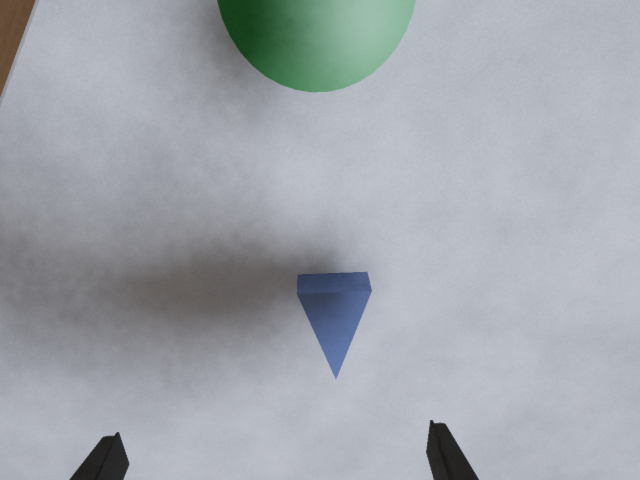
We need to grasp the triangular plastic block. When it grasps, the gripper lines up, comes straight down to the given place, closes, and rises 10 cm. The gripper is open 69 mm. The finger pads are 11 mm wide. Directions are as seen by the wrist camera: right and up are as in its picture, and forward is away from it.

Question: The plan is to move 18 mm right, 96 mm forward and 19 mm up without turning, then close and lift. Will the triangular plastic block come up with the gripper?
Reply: Yes

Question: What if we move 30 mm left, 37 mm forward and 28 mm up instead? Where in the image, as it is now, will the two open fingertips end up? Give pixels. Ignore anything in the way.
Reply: [85, 301] and [304, 293]

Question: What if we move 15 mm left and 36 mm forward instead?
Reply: [128, 392] and [350, 383]

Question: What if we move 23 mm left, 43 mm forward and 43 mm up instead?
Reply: [113, 251] and [324, 244]

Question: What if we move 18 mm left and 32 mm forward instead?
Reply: [114, 396] and [342, 387]
